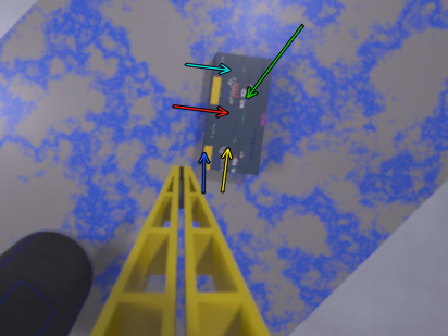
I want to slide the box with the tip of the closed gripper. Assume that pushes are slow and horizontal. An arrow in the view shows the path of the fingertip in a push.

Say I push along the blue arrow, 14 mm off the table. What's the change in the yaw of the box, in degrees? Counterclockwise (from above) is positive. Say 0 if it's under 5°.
-6
